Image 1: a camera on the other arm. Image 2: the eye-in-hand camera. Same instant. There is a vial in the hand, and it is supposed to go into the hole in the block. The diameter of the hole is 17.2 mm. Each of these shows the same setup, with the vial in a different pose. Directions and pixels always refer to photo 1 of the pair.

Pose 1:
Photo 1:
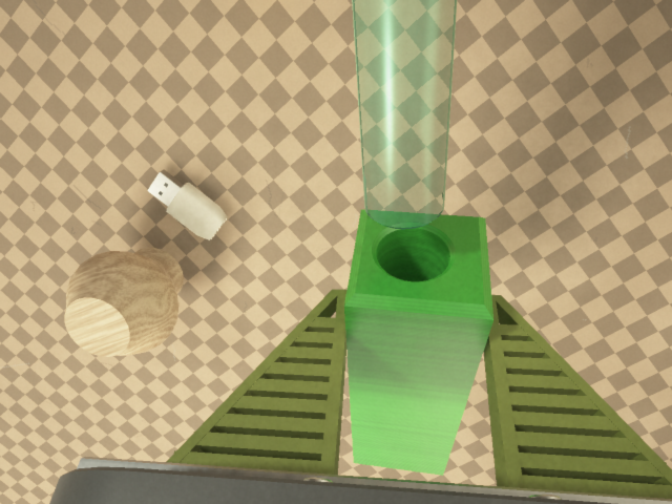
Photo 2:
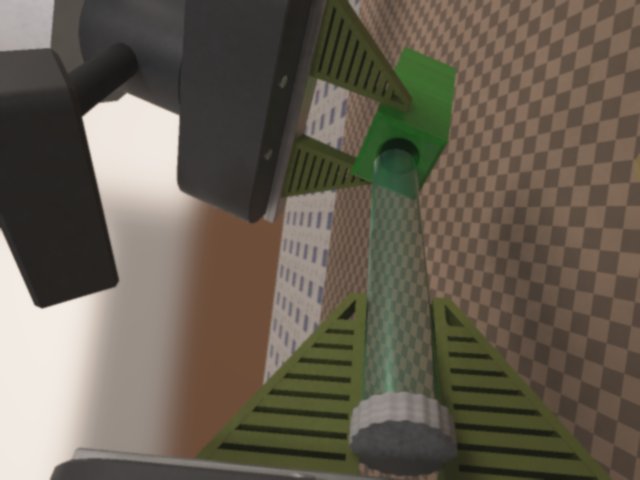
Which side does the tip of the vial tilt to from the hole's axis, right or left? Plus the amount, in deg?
4° right
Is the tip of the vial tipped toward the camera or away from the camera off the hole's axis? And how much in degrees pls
8° toward
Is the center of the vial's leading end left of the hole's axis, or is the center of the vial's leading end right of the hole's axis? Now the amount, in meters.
0.003 m left
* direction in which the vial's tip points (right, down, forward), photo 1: [0.09, 0.78, 0.62]
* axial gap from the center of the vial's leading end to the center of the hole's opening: 0.014 m

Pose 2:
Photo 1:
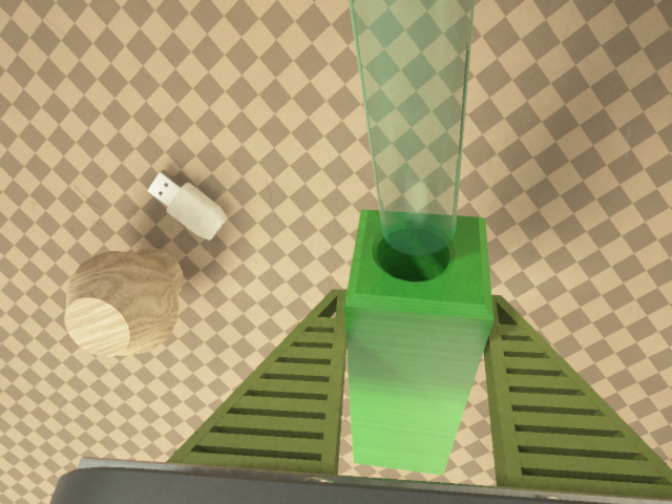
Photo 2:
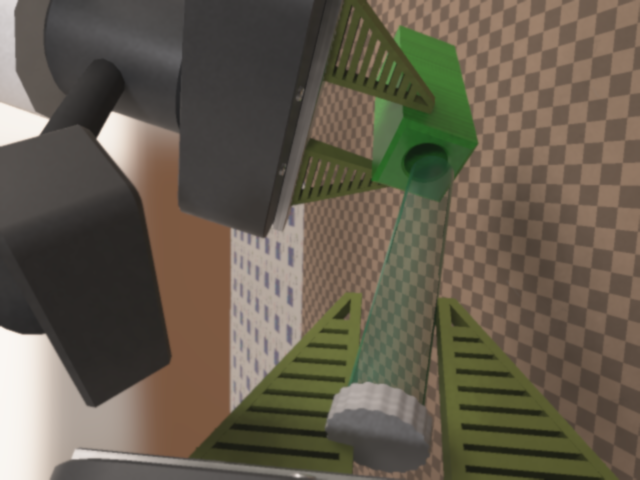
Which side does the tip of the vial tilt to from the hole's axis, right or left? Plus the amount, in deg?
4° right
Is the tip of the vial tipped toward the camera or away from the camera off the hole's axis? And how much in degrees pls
12° away
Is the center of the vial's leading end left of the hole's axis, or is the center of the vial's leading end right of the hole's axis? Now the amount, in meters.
0.001 m right
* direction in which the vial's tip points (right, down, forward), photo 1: [0.16, 0.52, 0.84]
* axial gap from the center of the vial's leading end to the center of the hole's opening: 0.005 m

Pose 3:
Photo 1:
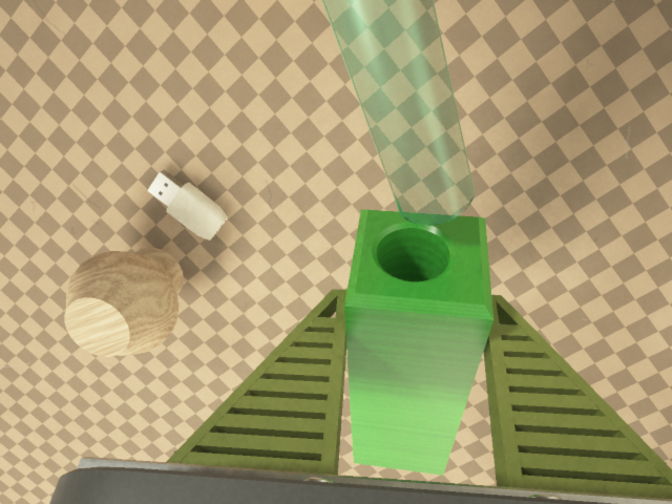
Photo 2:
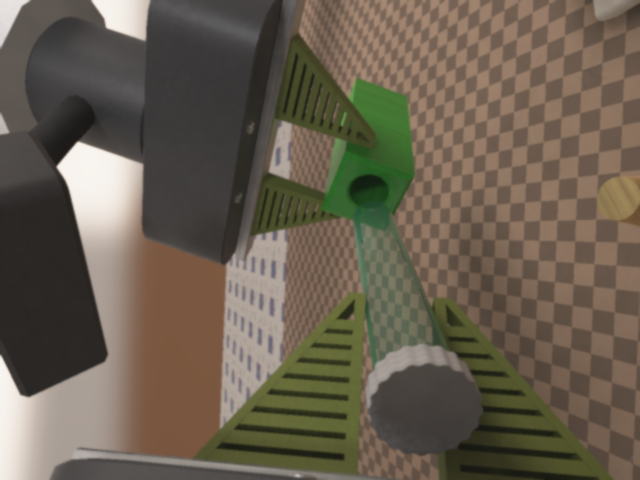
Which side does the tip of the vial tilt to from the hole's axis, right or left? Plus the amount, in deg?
18° right
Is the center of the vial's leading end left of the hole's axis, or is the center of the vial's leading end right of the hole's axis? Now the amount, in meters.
0.004 m right
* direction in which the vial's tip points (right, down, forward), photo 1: [0.35, 0.66, 0.66]
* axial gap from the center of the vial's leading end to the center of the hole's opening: 0.012 m

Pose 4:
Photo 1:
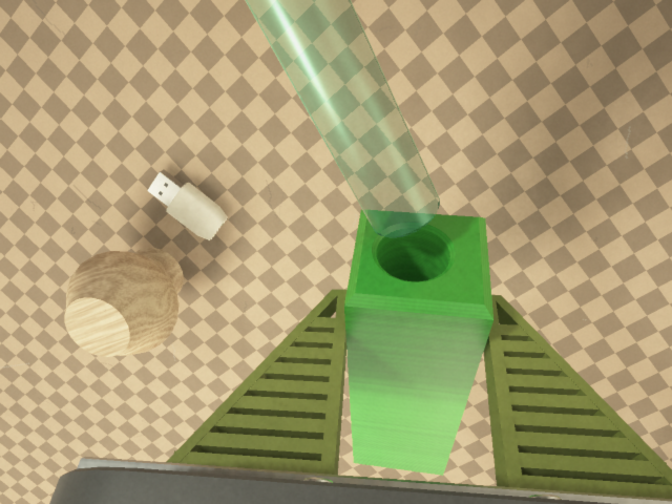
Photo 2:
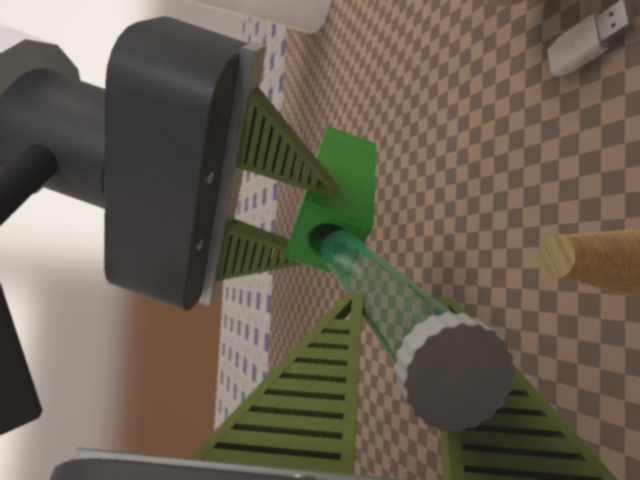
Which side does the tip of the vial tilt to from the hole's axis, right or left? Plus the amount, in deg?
26° right
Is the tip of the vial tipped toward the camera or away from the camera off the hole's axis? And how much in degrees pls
7° toward
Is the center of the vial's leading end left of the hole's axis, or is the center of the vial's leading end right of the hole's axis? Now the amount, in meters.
0.002 m left
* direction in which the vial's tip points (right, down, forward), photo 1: [0.46, 0.72, 0.52]
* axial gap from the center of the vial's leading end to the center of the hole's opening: 0.006 m
